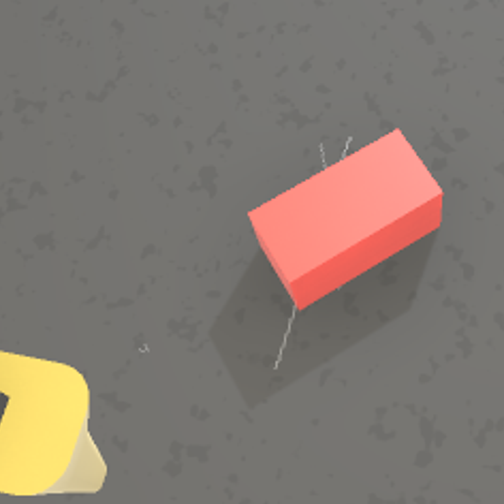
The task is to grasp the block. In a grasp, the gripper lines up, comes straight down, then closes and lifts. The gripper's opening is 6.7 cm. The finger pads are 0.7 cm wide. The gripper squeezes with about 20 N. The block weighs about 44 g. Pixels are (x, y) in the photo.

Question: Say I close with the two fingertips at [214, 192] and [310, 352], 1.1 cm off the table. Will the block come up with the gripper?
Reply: No.
